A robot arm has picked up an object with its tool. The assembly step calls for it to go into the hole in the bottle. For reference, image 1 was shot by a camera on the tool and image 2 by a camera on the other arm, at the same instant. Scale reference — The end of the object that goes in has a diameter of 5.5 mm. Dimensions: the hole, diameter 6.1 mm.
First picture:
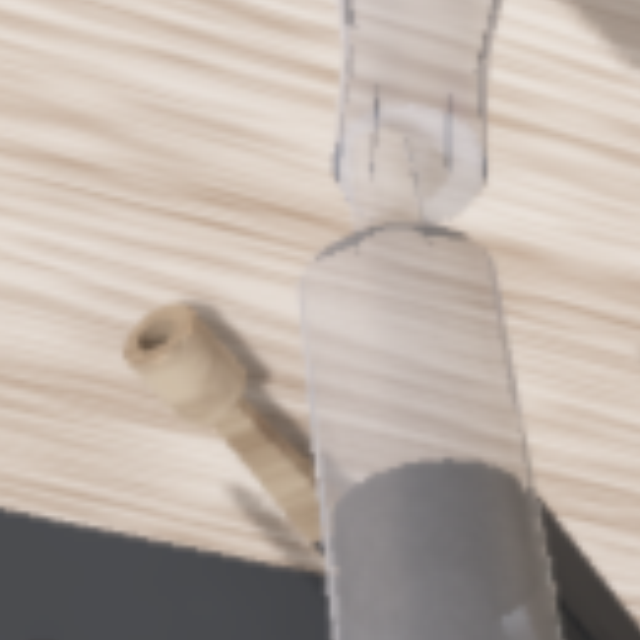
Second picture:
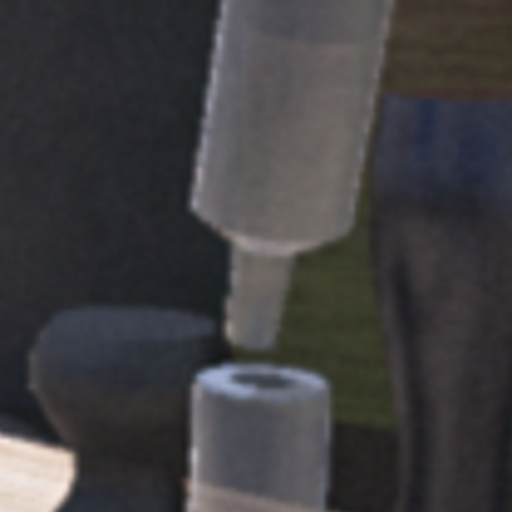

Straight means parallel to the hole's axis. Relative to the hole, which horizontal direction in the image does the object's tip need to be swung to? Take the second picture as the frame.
Right

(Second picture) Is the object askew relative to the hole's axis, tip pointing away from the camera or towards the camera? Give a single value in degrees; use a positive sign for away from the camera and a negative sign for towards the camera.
+12

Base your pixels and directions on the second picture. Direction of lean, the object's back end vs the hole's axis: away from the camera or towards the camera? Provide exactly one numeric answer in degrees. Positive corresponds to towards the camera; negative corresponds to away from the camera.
+12

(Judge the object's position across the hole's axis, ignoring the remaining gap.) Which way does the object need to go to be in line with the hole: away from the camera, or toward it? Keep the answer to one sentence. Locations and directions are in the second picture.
It needs to go toward the camera.

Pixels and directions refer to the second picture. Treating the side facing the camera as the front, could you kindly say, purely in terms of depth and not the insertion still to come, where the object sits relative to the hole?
Behind it
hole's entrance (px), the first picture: (409, 171)
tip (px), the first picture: (378, 149)
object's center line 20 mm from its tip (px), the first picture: (410, 371)
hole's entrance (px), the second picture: (262, 380)
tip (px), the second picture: (250, 339)
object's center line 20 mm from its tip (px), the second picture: (283, 139)
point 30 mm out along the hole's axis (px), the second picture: (277, 53)
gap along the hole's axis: 3 mm
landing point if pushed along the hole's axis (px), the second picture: (248, 368)
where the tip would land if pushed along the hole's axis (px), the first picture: (380, 125)

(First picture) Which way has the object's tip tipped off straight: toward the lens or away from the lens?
Toward the lens, by 10°.

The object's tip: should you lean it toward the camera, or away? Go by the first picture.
away
